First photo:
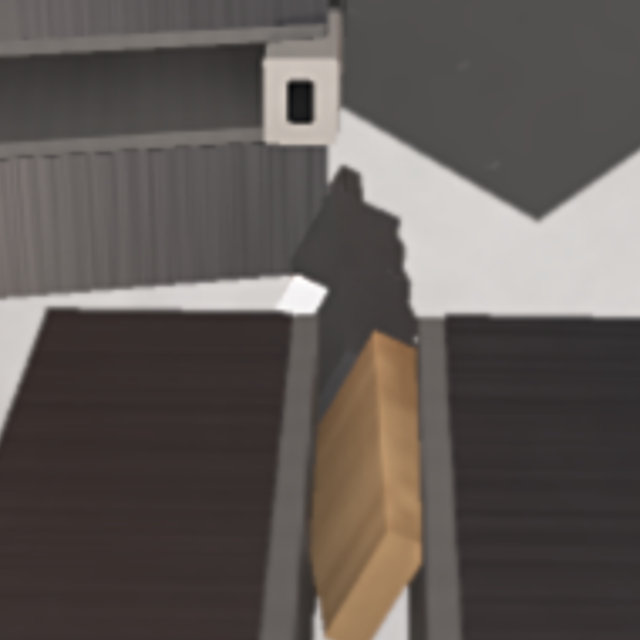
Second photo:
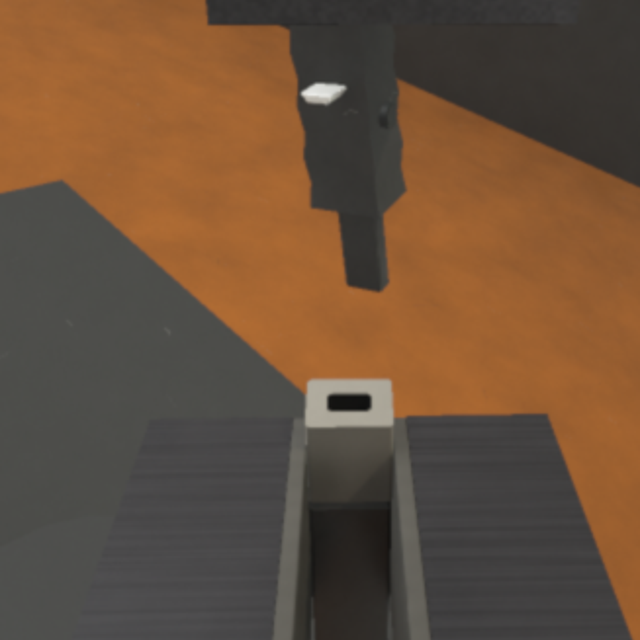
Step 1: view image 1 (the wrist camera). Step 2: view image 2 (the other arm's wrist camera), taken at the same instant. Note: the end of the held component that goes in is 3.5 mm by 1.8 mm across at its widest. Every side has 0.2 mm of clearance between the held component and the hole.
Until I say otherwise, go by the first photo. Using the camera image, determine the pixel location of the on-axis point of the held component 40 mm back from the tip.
(373, 561)

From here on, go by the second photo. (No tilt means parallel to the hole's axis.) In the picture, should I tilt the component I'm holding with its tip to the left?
Yes

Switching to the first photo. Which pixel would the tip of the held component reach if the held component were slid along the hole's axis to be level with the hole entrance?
(344, 121)

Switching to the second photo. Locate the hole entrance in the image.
(349, 402)

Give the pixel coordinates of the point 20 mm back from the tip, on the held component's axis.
(344, 60)

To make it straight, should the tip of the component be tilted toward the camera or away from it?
The tip should be tilted 4° away from the camera.

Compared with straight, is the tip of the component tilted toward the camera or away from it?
The tip is tilted 4° toward the camera.

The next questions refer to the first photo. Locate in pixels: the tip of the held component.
(340, 187)

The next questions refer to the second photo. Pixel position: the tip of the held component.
(367, 284)

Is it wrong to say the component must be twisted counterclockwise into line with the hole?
No

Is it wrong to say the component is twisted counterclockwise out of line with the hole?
Yes

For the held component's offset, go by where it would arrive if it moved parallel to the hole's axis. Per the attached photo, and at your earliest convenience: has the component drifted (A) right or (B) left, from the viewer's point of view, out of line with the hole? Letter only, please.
A

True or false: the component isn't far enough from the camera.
False

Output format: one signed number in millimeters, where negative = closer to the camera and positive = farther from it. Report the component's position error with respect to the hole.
3.5

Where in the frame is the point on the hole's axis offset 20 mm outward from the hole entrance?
(347, 205)

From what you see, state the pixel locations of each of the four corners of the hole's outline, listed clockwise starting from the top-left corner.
(327, 393), (371, 393), (372, 411), (326, 411)

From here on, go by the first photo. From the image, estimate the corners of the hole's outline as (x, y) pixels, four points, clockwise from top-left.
(286, 79), (315, 79), (314, 124), (286, 124)

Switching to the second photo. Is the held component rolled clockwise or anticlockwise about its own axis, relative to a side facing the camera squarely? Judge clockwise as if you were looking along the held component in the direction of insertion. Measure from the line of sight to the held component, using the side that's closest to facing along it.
Clockwise

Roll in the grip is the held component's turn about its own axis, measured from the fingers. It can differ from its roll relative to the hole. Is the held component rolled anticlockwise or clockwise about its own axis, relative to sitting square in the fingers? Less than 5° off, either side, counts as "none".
Clockwise

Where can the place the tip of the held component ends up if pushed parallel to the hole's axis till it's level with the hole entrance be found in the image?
(367, 375)

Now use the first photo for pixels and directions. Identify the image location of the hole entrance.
(300, 102)

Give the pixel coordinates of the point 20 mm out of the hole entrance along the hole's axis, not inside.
(283, 241)

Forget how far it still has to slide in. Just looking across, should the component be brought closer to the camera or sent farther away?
closer

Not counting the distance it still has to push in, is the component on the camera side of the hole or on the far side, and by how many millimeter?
On the far side, 1.4 mm.
